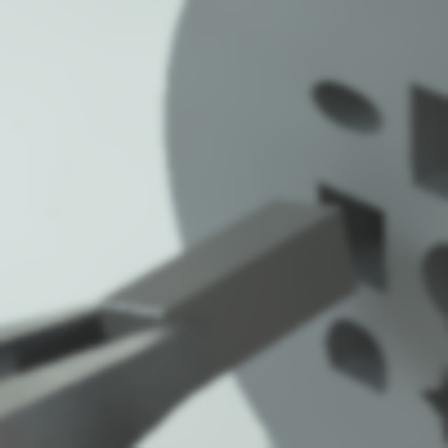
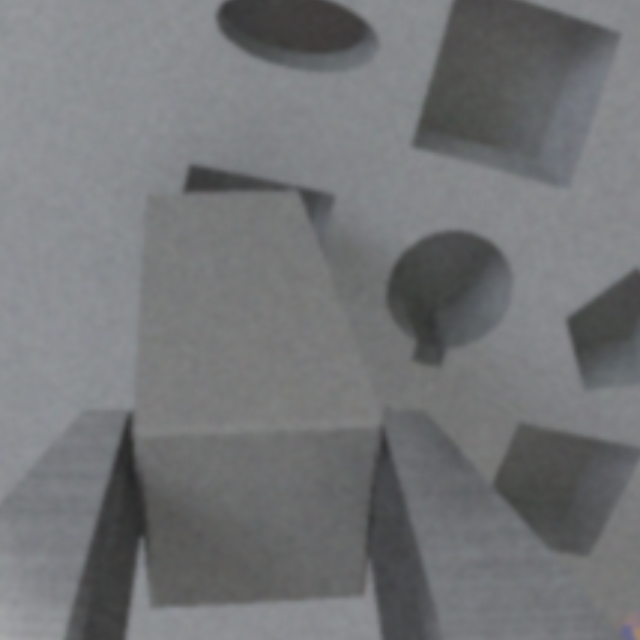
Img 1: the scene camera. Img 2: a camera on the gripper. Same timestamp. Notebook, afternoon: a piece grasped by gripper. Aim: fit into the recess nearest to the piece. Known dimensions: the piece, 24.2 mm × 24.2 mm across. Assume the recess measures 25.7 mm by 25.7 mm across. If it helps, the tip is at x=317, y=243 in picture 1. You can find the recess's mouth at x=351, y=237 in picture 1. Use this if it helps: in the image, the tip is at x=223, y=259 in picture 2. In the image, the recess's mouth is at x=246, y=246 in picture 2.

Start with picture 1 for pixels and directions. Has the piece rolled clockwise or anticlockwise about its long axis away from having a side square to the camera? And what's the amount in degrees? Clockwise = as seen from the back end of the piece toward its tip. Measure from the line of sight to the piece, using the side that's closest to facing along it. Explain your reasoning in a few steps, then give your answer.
Across its tip, its midline runs from x=309, y=204 to x=326, y=282
Square to the camera, that would run from x=296, y=207 to x=339, y=280
So it's rolled about 27° clockwise
Final answer: 27 deg clockwise
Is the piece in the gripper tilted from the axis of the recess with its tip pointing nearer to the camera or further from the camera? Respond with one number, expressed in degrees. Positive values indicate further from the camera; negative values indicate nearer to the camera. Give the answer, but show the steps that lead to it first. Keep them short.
Tip at x=317, y=243
30 mm back along its center line: x=242, y=289
If it were straight, that would be at x=235, y=286
The difference has a component of 4.4 px nearer to the camera
At about 2.16 px/mm, that's 4.4 / 2.16 = 2.0 mm
Its back end leans asin(2.0 / 30) = 4° that way, so its tip points further from the camera
Final answer: 4
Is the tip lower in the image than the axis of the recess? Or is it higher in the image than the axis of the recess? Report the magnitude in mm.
2.7 mm higher
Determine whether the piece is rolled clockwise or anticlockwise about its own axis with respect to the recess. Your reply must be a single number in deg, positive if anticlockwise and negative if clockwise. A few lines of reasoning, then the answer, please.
Across its tip, its midline runs from x=309, y=204 to x=326, y=282
Matched to the recess, that would run from x=316, y=206 to x=319, y=280
So it's rolled about 12° anticlockwise
Final answer: 12
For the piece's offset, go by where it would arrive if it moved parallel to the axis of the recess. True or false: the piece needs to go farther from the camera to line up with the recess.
False
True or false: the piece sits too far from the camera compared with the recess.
True
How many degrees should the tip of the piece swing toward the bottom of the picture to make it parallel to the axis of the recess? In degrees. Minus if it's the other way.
3
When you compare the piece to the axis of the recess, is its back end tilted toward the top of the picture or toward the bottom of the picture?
Down
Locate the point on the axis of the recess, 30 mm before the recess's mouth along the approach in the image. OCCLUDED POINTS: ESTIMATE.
x=270, y=279
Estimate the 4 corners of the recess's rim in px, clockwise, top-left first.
x=316, y=180, x=384, y=210, x=387, y=294, x=320, y=262
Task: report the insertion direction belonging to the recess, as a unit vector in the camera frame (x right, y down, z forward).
[0.72, -0.35, 0.60]
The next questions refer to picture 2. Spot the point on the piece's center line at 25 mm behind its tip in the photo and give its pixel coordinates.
x=232, y=328
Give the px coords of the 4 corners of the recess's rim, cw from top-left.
x=188, y=163, x=336, y=194, x=300, y=324, x=162, y=297
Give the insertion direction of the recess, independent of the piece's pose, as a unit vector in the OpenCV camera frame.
[0.00, -0.54, 0.84]
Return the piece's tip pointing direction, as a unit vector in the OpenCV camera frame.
[-0.08, -0.55, 0.83]
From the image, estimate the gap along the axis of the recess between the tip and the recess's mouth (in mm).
8.9
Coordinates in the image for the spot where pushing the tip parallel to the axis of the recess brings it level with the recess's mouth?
x=224, y=240
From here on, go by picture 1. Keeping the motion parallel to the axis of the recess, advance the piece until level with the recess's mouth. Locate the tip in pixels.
x=341, y=231
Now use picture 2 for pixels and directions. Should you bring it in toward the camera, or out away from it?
Out away from it
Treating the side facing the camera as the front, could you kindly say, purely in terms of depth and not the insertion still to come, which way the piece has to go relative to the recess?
Toward the back
